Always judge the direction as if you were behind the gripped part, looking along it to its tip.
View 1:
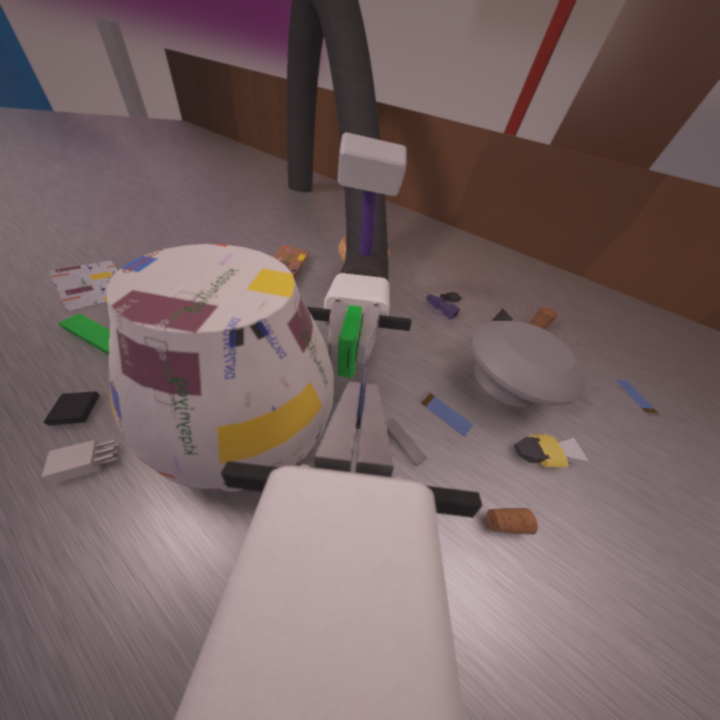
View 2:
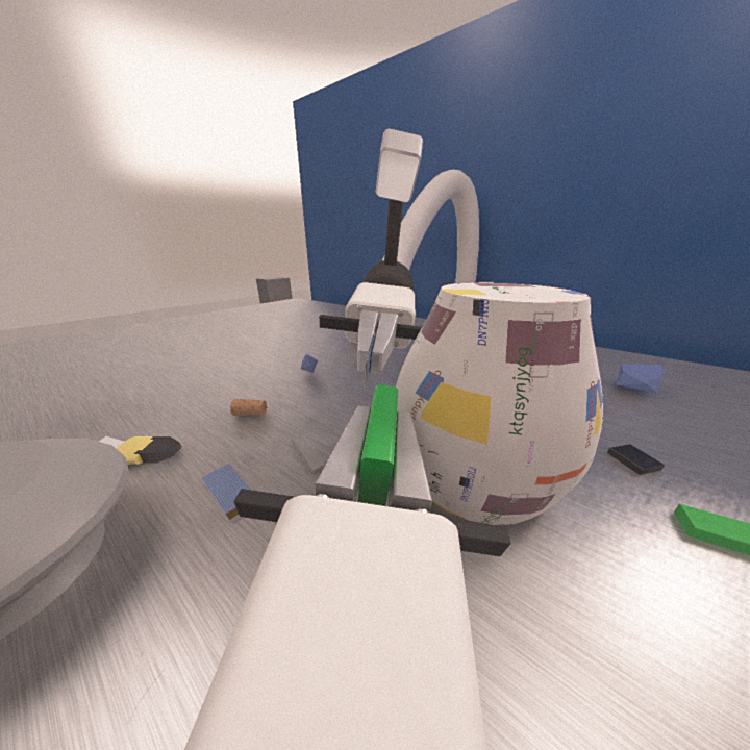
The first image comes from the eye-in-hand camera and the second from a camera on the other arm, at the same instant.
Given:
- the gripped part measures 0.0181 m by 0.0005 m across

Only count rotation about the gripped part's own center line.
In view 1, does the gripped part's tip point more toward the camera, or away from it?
Away
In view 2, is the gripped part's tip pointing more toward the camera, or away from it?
Toward
